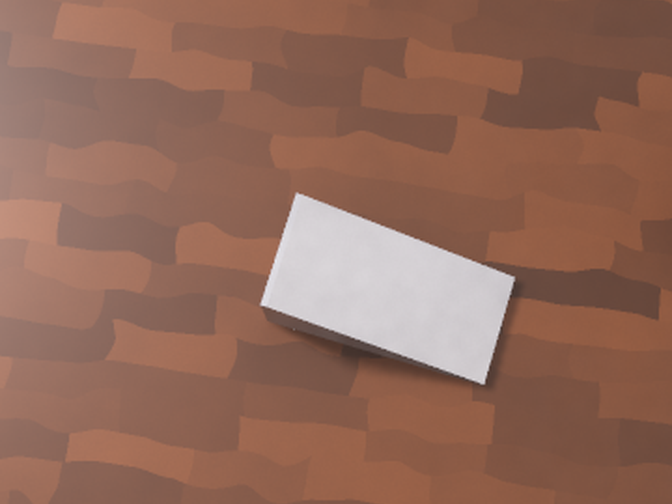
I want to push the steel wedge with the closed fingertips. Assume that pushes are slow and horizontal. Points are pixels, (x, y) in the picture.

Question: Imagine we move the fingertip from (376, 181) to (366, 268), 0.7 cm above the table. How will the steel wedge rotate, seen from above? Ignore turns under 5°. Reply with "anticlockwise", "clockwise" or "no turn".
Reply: no turn
